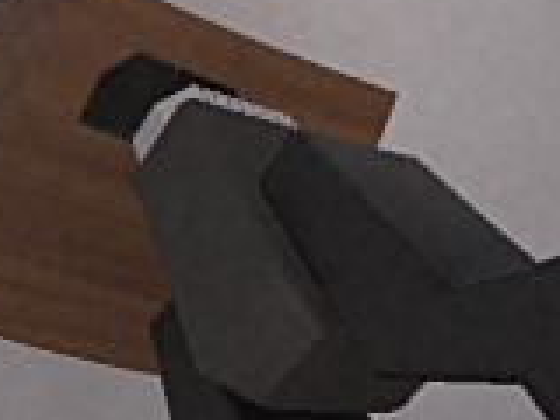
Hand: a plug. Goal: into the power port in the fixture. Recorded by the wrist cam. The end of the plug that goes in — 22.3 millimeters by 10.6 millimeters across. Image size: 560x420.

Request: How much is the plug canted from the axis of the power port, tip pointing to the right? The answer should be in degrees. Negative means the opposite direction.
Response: 10
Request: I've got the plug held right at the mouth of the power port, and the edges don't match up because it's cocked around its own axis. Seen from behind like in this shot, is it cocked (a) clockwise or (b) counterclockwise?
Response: b
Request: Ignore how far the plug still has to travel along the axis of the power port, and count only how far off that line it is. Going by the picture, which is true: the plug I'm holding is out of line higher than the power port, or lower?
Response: lower
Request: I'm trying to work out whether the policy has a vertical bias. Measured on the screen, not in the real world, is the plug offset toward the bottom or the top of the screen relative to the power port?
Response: Bottom
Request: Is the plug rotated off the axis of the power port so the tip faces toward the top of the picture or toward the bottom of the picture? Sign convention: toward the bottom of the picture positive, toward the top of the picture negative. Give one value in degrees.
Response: -18
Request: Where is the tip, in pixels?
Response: [221, 130]
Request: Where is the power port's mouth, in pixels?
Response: [171, 109]
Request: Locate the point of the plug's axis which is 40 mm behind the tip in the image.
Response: [333, 325]
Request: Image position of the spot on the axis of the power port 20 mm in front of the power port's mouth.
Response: [242, 141]
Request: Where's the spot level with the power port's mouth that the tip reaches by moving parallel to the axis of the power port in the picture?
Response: [208, 124]
